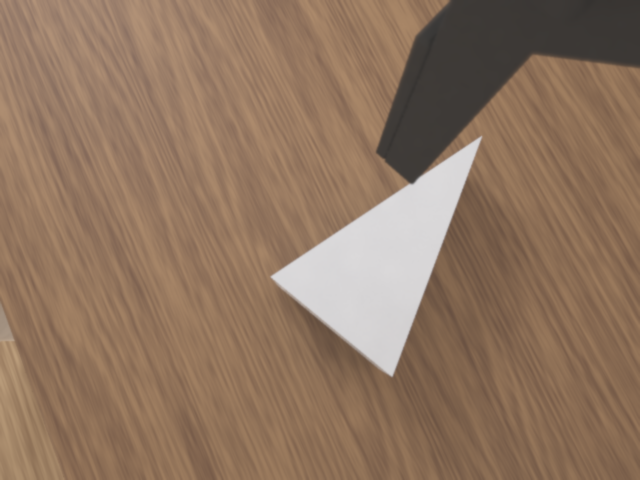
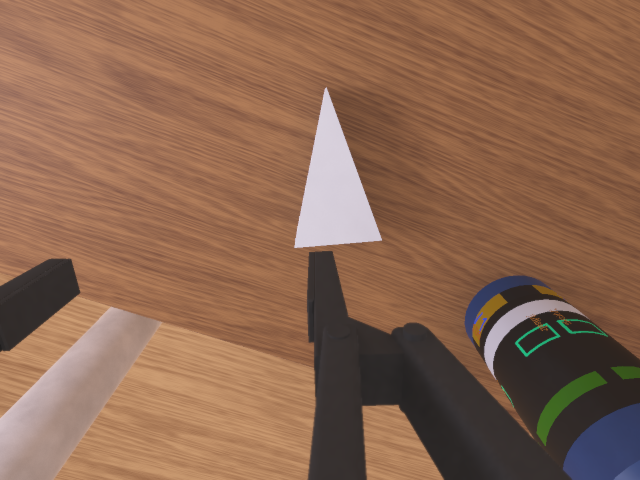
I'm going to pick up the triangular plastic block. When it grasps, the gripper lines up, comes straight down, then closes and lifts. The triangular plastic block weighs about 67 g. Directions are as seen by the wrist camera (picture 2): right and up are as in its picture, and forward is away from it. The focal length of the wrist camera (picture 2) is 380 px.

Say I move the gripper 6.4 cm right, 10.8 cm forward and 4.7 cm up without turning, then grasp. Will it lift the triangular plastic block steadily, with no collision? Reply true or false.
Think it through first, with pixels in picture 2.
Open fingertips: (292, 183) and (418, 179)
Their height above the table: 1.2 cm
Way in: clear.
The fingers overlap it by 2.1 cm from their tips.
Width at the pads: 3.5 cm
Once gripped, the pads press on it about 15° from head-on.
Weight: about 67 g
Center of mass: (333, 190), 0.4 cm horizontally from the middle of where it's gripped
The pads can hold that.
Answer: true

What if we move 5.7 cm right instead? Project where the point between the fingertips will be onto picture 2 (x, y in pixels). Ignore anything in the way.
(366, 272)

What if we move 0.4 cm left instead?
(180, 272)
